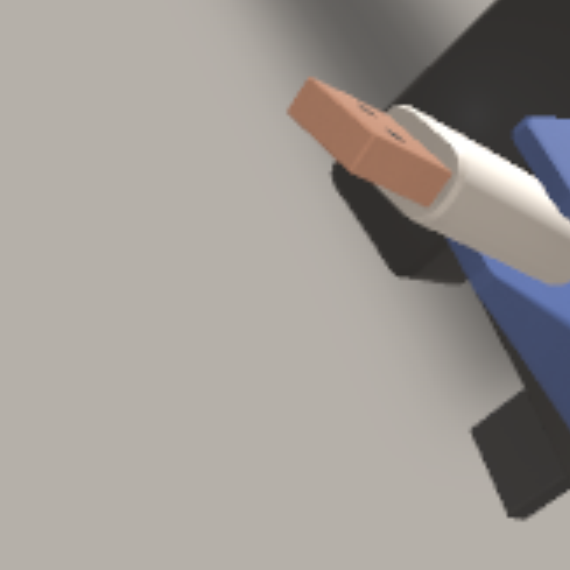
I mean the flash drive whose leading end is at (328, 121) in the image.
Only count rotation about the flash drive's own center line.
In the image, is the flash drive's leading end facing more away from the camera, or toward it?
toward

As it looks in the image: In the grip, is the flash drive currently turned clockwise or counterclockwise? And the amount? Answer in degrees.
counterclockwise, 14 degrees
